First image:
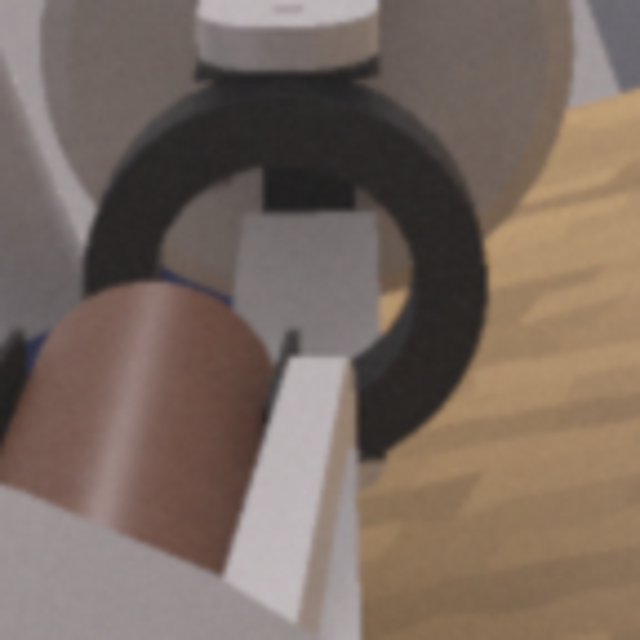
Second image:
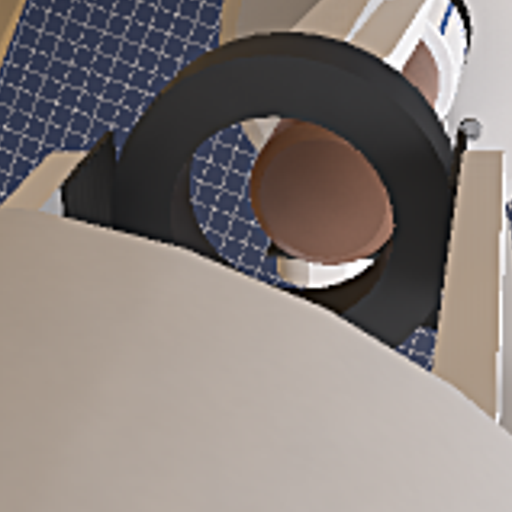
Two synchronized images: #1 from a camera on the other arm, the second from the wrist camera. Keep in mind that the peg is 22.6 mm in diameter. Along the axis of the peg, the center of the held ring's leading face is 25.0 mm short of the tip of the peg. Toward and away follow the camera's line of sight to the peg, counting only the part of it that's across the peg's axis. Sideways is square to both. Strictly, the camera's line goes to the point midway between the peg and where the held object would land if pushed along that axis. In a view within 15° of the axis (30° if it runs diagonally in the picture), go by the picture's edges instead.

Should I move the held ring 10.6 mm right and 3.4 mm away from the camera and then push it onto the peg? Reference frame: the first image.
No. That move goes the wrong way. Move the held ring 10.6 mm left and 3.4 mm away from the camera. Then push it straight on.
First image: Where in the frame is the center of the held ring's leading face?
(284, 292)
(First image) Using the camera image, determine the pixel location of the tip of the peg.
(157, 393)
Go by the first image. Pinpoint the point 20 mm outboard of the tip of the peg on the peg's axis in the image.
(173, 323)
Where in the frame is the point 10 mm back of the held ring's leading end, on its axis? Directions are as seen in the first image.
(286, 261)
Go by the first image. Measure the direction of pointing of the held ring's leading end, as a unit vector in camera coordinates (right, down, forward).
[0.08, 0.36, -0.93]
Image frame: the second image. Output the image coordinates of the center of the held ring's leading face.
(294, 191)
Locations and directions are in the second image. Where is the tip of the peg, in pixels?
(322, 199)
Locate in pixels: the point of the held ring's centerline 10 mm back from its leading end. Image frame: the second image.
(281, 222)
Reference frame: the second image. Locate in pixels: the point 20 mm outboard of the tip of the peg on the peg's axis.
(297, 255)
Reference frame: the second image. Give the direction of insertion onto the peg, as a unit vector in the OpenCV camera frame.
[0.04, -0.33, 0.94]
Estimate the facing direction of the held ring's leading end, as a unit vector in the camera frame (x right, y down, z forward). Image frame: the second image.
[0.01, -0.33, 0.94]
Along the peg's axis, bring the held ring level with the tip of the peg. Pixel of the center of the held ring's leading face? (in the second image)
(327, 127)
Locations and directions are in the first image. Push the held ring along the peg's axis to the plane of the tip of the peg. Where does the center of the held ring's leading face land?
(277, 377)
